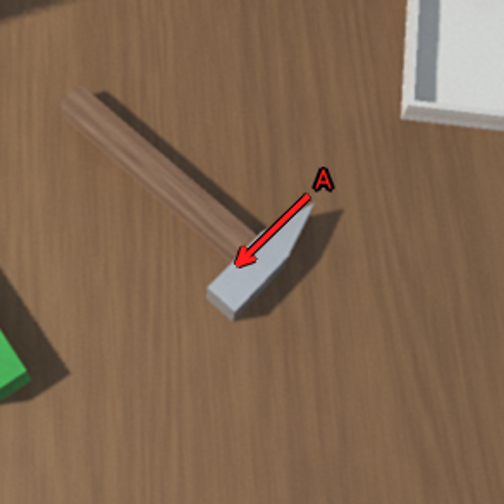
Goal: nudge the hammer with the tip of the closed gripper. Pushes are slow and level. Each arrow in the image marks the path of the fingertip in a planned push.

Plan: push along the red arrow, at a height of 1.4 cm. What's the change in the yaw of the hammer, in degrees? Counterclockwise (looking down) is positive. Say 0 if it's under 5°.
0
